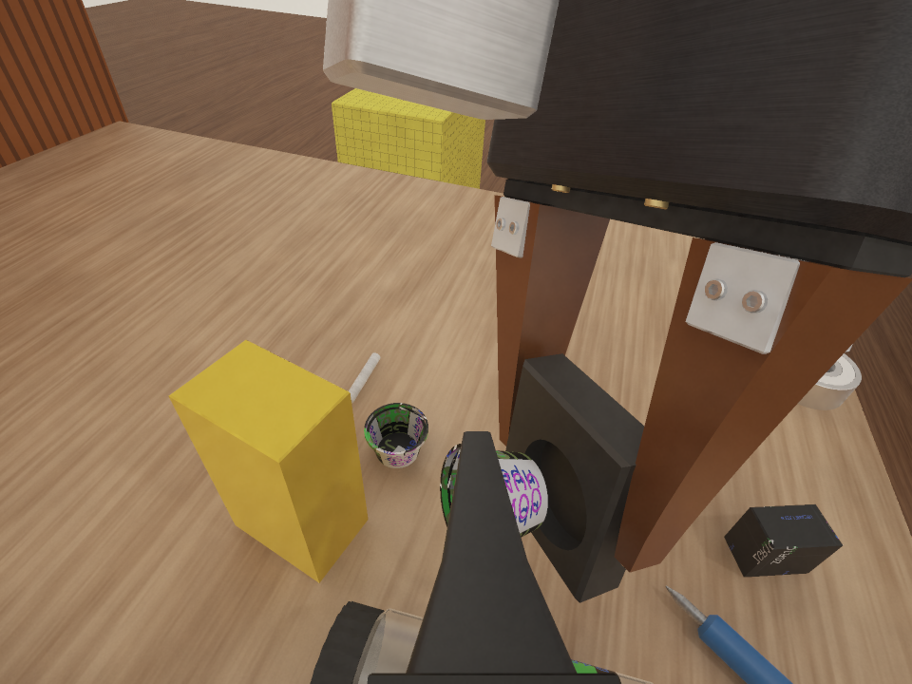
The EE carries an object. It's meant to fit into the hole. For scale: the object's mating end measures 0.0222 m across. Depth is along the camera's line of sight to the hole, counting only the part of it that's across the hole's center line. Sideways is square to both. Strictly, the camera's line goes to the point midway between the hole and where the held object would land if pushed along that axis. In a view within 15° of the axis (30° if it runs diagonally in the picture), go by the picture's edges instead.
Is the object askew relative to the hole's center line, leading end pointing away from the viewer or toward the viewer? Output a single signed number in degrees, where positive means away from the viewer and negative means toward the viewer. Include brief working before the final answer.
If it were straight, the object would be seen about 62° from end-on
It's seen about 53° from end-on
Its tail end leans 62 - 53 = 9° toward the viewer, so its leading end points away from the viewer
=> 9
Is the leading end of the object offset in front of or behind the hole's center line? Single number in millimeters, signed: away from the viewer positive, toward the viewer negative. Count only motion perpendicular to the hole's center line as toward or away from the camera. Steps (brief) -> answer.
Leading end at (521, 491), hole at (551, 493)
Gap along the axis ≈ 11.5 mm
Pushed straight in, it lands at (554, 481)
Its miss has a component of 6.7 px toward the viewer
Scale that way ≈ 1.7 px/mm
Offset = 6.7 / 1.7 = 3.9 mm
=> -3.9
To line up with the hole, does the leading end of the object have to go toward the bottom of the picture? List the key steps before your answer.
Leading end at (521, 491), hole at (551, 493)
Gap along the axis ≈ 11.5 mm
Pushed straight in, it lands at (554, 481)
Its miss has a component of 10.4 px toward the top of the picture
Scale that way ≈ 3.49 px/mm
Offset = 10.4 / 3.49 = 3.0 mm
=> yes
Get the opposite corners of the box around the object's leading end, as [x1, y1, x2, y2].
[499, 452, 547, 530]
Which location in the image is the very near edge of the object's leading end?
(545, 484)
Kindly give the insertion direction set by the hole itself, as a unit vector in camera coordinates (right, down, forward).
[0.91, -0.12, 0.40]
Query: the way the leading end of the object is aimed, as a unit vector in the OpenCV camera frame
[0.85, 0.00, 0.52]
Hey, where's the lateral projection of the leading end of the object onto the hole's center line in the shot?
(519, 502)
